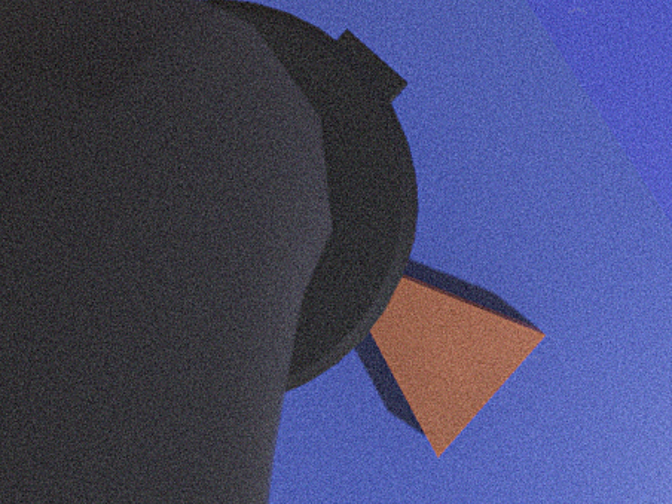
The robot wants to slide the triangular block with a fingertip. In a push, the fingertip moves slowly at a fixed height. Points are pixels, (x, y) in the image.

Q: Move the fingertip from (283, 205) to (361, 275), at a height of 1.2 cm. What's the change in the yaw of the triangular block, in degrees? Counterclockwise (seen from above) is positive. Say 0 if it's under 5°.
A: 0
